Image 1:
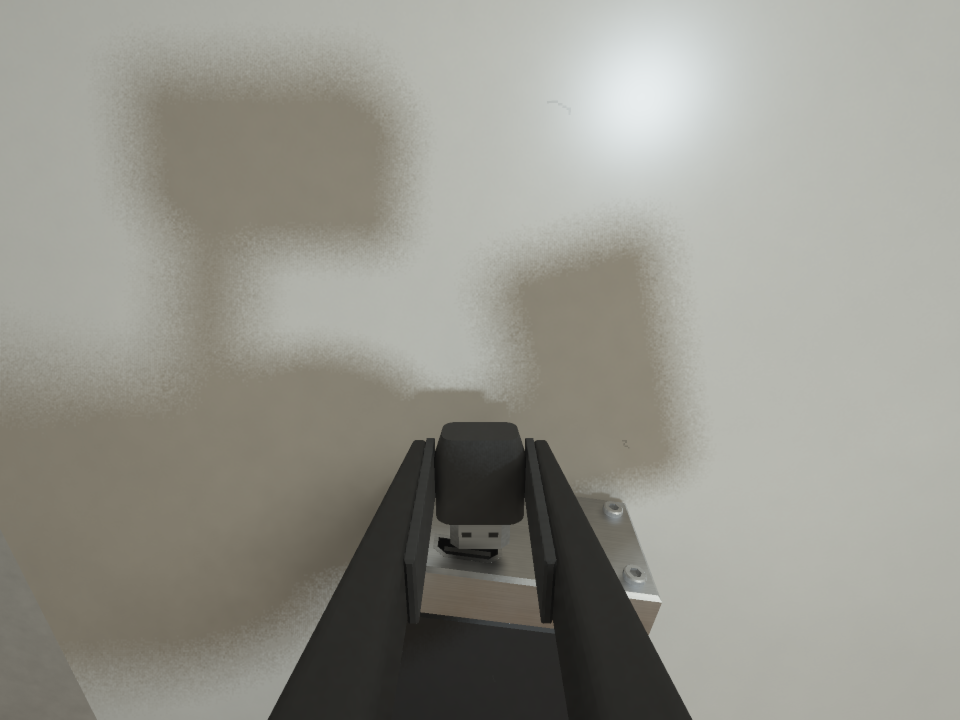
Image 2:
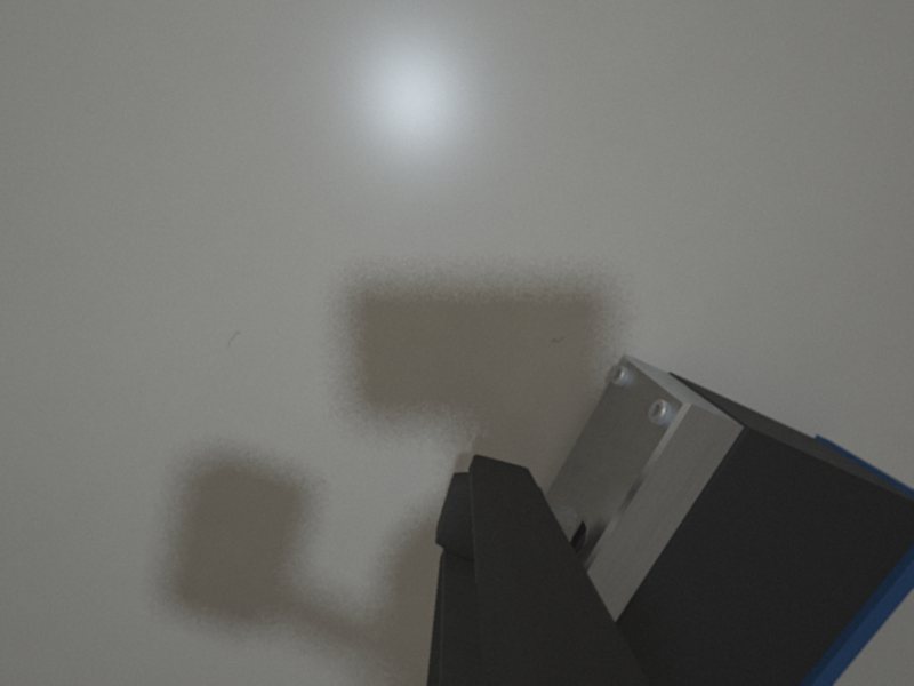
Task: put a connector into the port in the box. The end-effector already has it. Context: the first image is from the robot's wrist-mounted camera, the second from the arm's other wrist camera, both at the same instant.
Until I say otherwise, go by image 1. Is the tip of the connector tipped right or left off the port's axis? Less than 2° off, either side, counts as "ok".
right
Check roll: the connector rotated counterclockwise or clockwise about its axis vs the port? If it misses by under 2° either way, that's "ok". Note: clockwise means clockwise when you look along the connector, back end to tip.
ok
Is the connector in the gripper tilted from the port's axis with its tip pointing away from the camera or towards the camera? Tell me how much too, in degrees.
towards, 1°
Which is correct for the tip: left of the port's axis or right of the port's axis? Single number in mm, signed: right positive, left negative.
2.6
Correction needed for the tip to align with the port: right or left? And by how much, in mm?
left, 2.6 mm
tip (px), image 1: (479, 542)
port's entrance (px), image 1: (467, 548)
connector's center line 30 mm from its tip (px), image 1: (479, 432)
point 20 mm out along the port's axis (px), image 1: (480, 481)
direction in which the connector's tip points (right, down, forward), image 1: [0.00, 0.93, 0.37]
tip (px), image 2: (567, 539)
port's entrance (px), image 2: (571, 550)
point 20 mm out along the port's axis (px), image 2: (497, 521)
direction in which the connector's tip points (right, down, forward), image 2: [0.96, 0.27, 0.06]
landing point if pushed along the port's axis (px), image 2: (576, 542)
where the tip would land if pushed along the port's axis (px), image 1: (478, 550)
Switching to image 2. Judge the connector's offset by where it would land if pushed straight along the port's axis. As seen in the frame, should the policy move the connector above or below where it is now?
Below
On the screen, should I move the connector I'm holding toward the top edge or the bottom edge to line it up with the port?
bottom
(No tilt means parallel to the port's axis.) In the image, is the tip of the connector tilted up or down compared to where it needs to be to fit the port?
up
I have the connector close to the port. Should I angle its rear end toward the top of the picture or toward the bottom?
Top
